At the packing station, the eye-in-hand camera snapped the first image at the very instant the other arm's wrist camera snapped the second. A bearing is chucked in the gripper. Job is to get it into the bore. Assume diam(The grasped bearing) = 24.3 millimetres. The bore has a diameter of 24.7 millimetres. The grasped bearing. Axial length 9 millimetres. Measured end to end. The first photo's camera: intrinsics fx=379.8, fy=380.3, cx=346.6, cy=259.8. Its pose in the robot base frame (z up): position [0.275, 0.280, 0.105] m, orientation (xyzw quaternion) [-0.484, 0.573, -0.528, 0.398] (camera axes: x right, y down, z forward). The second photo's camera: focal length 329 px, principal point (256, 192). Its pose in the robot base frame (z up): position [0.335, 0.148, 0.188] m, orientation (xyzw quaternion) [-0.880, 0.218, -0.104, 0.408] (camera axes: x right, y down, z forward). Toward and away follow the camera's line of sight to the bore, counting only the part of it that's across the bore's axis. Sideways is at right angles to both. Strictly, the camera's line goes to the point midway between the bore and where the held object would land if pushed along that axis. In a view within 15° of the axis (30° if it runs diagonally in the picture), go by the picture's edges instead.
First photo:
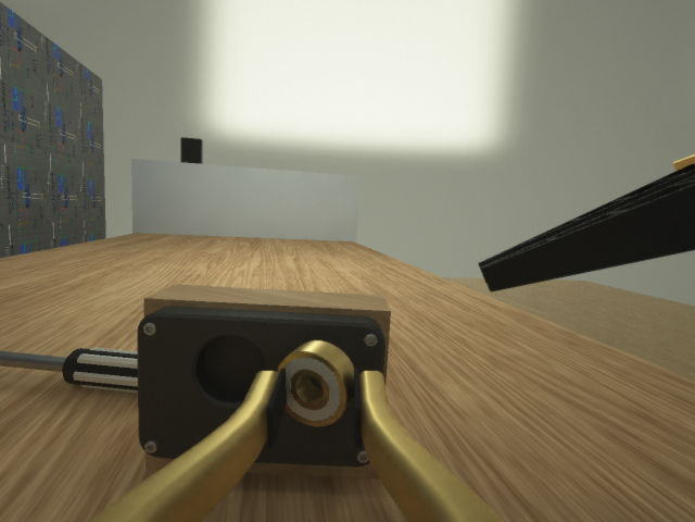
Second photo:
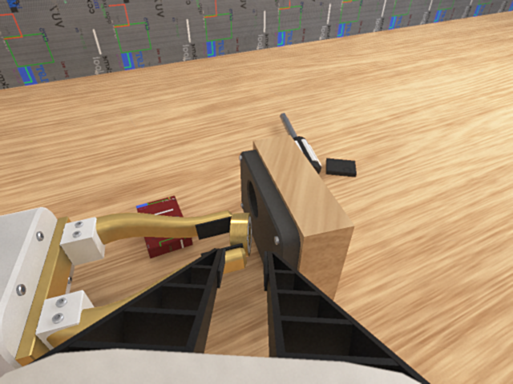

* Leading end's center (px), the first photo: (321, 376)
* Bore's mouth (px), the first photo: (229, 371)
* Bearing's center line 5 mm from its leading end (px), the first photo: (315, 383)
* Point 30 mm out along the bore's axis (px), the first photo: (197, 416)
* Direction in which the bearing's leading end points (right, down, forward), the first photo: [0.34, -0.16, 0.93]
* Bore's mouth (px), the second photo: (252, 199)
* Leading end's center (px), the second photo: (249, 234)
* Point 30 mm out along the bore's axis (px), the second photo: (206, 208)
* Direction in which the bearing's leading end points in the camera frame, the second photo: [1.00, 0.00, -0.09]
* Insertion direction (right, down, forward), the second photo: [0.96, -0.17, 0.21]
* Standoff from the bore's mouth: 10.6 mm
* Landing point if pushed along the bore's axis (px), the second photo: (267, 230)
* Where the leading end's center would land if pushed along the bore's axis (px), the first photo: (323, 363)
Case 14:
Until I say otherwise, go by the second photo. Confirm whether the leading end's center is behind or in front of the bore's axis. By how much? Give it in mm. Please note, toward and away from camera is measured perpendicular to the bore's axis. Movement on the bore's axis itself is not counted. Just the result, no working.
In front, 26.6 mm
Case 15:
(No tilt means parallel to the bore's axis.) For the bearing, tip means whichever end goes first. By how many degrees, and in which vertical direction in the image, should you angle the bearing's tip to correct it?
12° up
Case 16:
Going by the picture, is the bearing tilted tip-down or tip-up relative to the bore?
tip-down
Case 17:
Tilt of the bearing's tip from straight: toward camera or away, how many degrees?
Toward, 17°
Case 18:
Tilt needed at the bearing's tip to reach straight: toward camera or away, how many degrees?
Away, 17°
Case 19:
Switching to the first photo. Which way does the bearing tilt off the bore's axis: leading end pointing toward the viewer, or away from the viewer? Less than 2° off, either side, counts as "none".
Toward
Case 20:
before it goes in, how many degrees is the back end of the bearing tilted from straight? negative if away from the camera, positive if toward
-11°
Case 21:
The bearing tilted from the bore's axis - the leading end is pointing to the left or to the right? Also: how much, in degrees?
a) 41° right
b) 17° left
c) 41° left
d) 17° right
d
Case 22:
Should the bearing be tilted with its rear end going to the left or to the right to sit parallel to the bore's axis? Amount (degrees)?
Right, 17°
